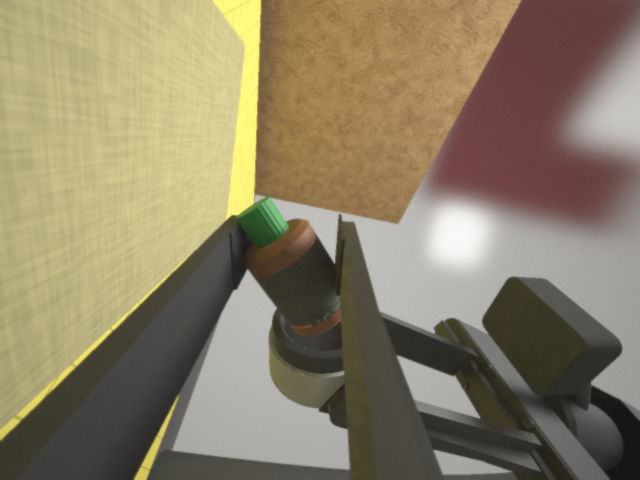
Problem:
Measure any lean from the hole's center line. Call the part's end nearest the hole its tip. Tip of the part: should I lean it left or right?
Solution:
Left.
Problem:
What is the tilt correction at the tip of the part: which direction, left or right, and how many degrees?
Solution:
Left, 33°
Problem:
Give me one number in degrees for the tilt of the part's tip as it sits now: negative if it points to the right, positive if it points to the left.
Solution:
-33°
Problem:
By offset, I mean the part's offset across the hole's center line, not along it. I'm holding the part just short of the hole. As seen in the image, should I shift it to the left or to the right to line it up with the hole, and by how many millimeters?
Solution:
To the left, 0.6 mm
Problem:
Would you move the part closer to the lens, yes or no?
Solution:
No
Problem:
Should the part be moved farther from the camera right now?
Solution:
Yes
